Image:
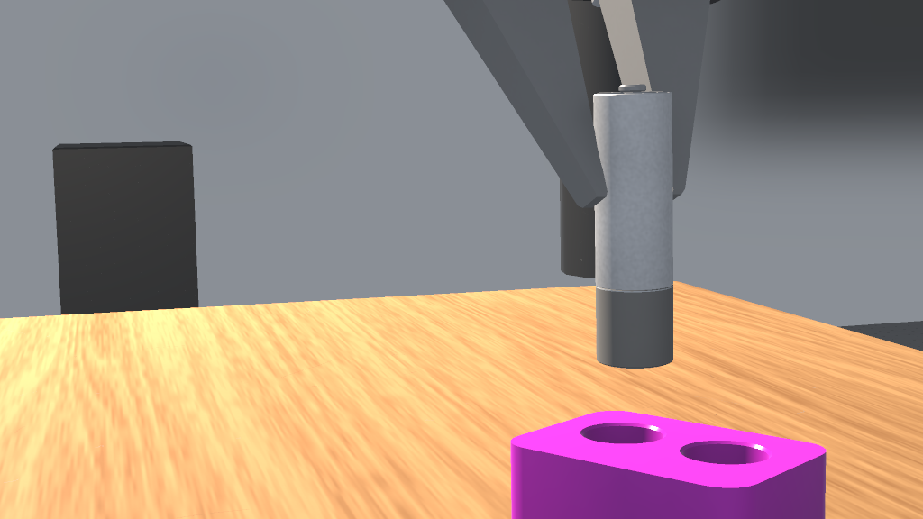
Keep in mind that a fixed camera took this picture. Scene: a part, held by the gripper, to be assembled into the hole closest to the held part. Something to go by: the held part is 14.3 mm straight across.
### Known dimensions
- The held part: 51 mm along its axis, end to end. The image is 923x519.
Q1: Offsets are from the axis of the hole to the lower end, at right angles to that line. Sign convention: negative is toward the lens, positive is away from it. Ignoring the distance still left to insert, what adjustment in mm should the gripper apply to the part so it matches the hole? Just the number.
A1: 3
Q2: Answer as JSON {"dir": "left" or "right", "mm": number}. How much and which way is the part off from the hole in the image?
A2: {"dir": "right", "mm": 2}
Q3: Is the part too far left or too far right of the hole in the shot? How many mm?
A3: Right, 2 mm
